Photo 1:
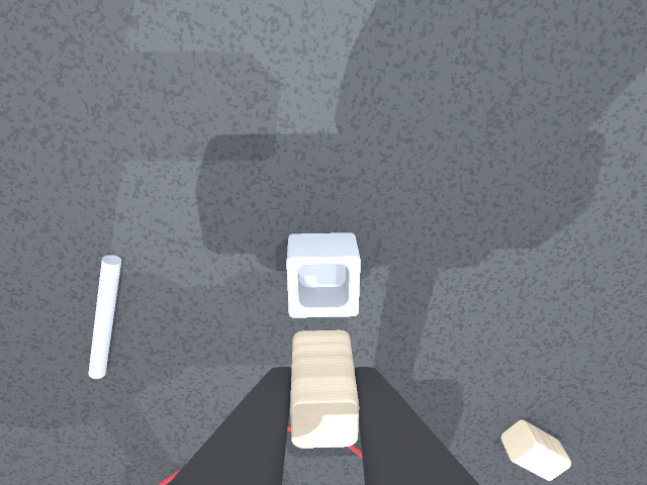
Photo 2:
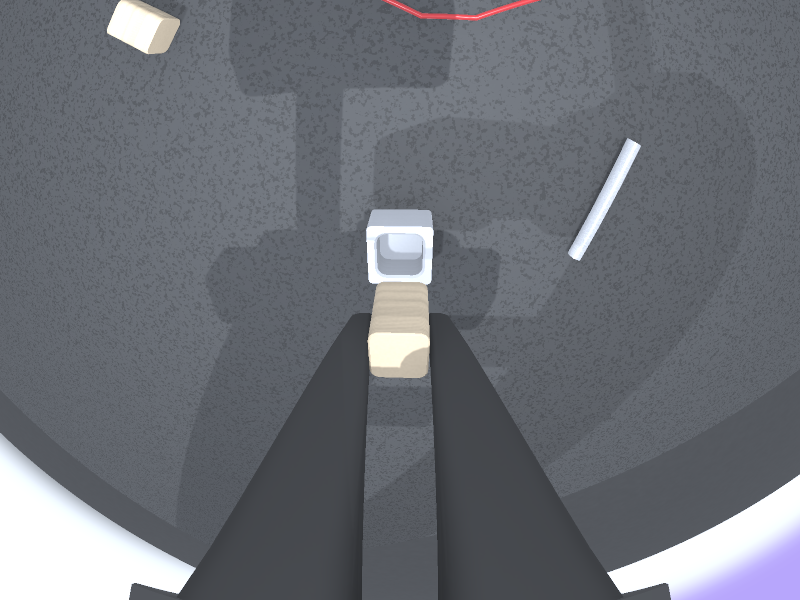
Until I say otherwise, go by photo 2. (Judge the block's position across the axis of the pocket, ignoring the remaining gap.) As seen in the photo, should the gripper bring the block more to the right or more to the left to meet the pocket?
It should bring it more to the left.

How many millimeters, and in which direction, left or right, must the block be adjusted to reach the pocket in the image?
1.7 mm, left

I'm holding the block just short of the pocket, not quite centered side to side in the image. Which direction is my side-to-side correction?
Leftward.
